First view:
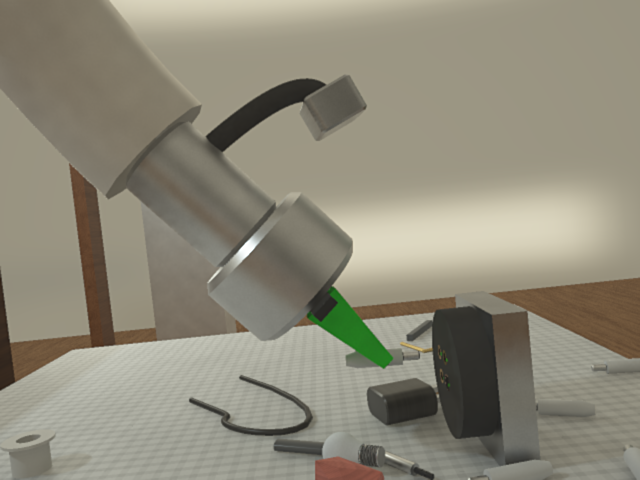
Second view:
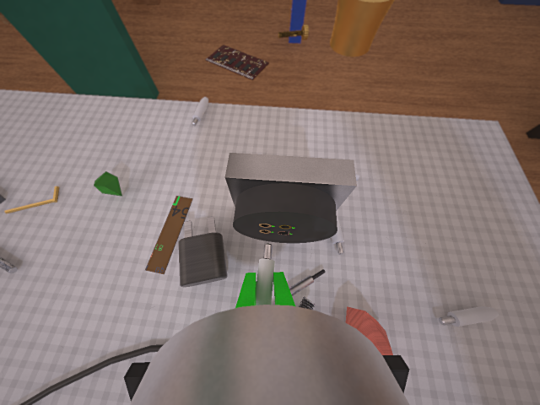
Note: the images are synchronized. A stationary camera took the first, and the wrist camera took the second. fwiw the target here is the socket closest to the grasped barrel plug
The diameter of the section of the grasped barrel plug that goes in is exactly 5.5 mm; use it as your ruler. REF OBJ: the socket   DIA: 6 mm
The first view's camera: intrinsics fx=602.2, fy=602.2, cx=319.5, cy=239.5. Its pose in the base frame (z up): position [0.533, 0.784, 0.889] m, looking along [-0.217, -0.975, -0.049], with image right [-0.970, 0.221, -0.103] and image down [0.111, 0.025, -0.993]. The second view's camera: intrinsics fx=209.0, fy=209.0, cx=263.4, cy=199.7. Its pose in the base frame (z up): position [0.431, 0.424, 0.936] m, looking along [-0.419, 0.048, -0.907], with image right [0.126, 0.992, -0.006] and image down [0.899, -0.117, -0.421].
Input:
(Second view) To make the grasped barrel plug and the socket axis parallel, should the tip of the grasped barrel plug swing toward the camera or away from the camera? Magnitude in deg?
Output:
1° toward
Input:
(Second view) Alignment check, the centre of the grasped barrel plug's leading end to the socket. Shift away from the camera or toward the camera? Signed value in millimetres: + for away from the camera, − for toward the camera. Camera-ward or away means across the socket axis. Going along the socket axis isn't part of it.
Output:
0.3
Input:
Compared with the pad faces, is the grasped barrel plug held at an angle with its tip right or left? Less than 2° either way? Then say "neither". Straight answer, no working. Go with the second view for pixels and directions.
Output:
right
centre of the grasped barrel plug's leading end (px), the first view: (419, 355)
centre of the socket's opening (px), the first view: (439, 351)
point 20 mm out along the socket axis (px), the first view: (408, 355)
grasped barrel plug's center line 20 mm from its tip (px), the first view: (387, 357)
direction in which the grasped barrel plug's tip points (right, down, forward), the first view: [1.00, -0.08, -0.02]
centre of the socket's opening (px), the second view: (265, 225)
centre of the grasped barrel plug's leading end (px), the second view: (268, 244)
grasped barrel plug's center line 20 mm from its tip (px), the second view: (265, 274)
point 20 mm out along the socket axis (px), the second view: (262, 253)
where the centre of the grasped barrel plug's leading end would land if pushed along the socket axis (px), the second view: (270, 225)
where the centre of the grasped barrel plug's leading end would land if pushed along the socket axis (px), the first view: (440, 352)
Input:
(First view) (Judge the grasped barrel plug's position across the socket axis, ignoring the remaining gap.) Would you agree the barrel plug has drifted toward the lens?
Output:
Yes
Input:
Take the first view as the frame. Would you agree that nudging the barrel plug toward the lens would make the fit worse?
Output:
Yes
